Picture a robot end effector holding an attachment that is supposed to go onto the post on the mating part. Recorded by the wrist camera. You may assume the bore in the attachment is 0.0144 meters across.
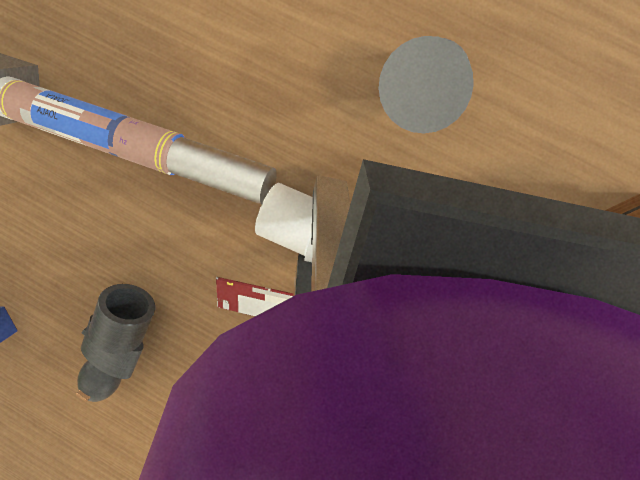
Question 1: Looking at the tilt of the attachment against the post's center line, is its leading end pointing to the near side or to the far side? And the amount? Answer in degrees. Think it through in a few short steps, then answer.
Leading end at (267, 208)
10 mm back along its center line: (293, 220)
If it were straight, that would be at (294, 218)
The difference has a component of 0.4 px to the far side
At about 0.7 px/mm, that's 0.4 / 0.7 = 0.6 mm
Its back end leans asin(0.6 / 10) = 3° that way, so its leading end points to the near side
So: near side, 3 deg
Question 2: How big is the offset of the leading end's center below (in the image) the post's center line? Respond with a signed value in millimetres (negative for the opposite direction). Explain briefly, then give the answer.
Leading end at (267, 208), post at (268, 186)
Gap along the axis ≈ 2.4 mm
Pushed straight on, it lands at (261, 206)
Its miss has a component of 21.2 px toward the bottom of the picture
Scale that way ≈ 2.89 px/mm
Offset = 21.2 / 2.89 = 7.3 mm
So: +7.3
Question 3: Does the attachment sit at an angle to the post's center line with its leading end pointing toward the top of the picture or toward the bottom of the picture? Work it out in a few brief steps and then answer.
Leading end at (267, 208)
10 mm back along its center line: (293, 220)
If it were straight, that would be at (294, 218)
The difference has a component of 2.1 px toward the bottom of the picture
At about 2.92 px/mm, that's 2.1 / 2.92 = 0.7 mm
Its back end leans asin(0.7 / 10) = 4° that way, so its leading end points toward the top of the picture
So: up
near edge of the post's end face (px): (262, 183)
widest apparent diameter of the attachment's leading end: 56 px
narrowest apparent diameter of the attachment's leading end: 14 px
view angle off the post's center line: 72 deg
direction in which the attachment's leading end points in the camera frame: [-0.91, -0.40, 0.11]
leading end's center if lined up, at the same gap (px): (274, 188)
